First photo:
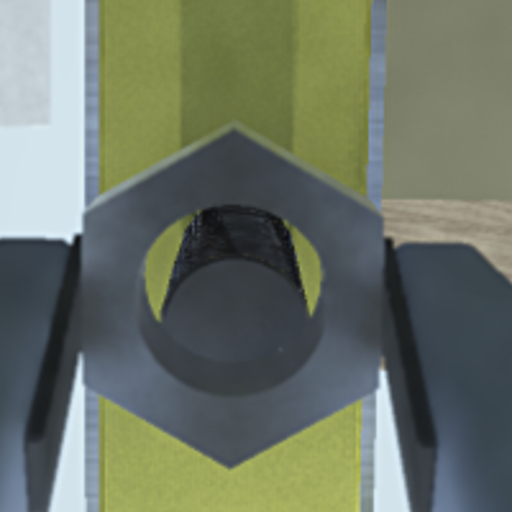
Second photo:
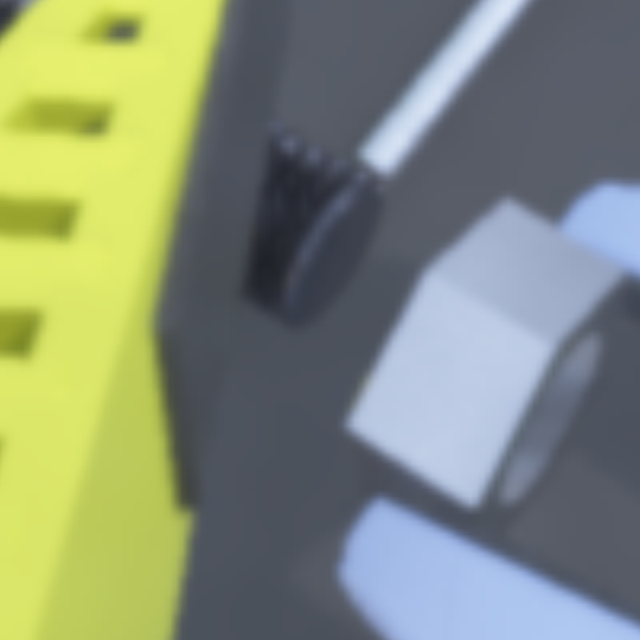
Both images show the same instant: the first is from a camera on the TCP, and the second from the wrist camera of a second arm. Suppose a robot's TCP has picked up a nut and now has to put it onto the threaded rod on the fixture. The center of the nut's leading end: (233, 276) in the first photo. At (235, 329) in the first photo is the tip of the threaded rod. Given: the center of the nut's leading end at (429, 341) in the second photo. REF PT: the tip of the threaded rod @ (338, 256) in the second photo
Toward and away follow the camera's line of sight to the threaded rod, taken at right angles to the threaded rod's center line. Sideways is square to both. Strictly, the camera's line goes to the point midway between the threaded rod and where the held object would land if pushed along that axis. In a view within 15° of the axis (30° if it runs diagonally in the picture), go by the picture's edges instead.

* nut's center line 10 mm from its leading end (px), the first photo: (232, 294)
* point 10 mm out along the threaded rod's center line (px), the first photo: (234, 350)
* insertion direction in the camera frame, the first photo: [0.01, -0.13, 0.99]
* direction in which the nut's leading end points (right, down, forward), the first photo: [0.01, -0.13, 0.99]
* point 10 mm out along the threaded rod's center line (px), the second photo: (427, 311)
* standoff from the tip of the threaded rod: 10 mm
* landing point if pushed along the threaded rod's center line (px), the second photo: (344, 289)
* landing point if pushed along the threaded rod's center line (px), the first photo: (233, 260)
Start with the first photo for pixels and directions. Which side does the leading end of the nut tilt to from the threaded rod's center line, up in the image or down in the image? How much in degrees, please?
0 degrees
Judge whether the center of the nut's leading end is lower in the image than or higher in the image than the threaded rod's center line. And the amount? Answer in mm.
higher, 7 mm
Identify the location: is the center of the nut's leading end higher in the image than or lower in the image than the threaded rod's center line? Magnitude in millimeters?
higher, 7 mm
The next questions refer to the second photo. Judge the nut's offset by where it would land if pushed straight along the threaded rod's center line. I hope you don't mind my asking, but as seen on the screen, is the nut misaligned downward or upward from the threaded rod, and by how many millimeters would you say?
Downward, 2 mm
